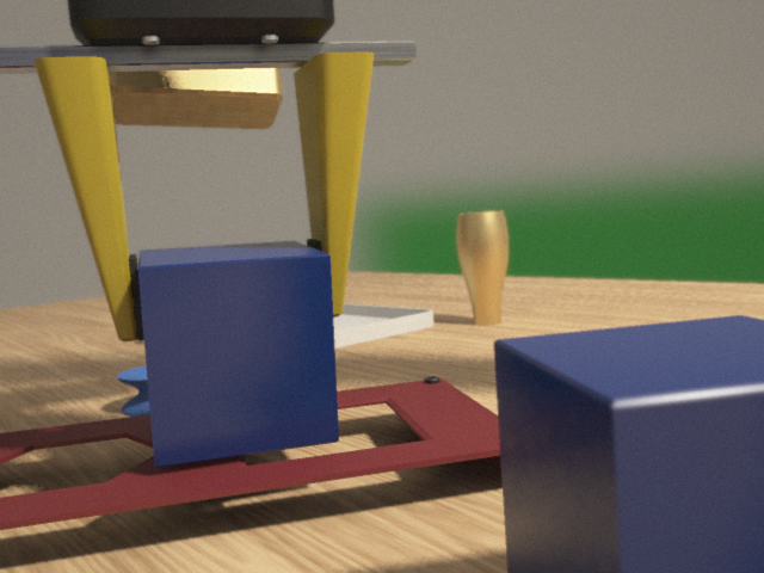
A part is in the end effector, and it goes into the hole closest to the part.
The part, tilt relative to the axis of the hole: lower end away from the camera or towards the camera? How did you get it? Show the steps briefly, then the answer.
If it were straight, the part would be seen about 75° from end-on
It's seen about 72° from end-on
Its upper end leans 75 - 72 = 3° towards the camera, so its lower end points away from the camera
=> Away
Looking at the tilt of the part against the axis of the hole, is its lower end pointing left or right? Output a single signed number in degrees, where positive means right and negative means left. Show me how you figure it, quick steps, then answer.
Lower end at (239, 427)
50 mm back along its center line: (229, 278)
If it were straight, that would be at (225, 277)
The difference has a component of 4.6 px right
At about 3.14 px/mm, that's 4.6 / 3.14 = 1.5 mm
Its upper end leans asin(1.5 / 50) = 2° that way, so its lower end points left
=> -2
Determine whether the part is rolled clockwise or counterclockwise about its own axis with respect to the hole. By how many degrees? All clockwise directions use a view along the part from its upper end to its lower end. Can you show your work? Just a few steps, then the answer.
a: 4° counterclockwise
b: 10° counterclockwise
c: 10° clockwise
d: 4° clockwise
Across its lower end, its midline runs from (155, 438) to (318, 417)
Matched to the hole, that would run from (156, 436) to (319, 418)
So it's rolled about 4° counterclockwise
=> a
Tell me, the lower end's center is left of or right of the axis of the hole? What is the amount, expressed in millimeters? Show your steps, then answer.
Lower end at (239, 427), hole at (324, 427)
Gap along the axis ≈ 3.5 mm
Pushed straight in, it lands at (240, 437)
Its miss has a component of 85.1 px left
Scale that way ≈ 3.01 px/mm
Offset = 85.1 / 3.01 = 28.3 mm
=> Left, 28.3 mm
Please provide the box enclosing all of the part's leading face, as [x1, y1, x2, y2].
[154, 396, 336, 467]
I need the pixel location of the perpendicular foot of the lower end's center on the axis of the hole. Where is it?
(323, 417)
